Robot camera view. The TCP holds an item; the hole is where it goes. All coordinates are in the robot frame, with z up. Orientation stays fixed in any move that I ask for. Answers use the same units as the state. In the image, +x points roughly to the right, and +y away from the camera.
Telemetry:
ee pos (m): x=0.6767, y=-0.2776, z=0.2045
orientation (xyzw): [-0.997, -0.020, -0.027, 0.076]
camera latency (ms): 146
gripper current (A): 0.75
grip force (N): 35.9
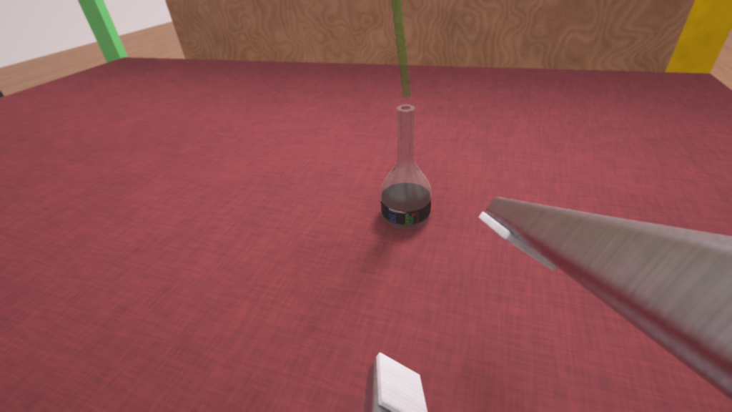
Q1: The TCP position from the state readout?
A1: x=0.6767, y=-0.2776, z=0.2045
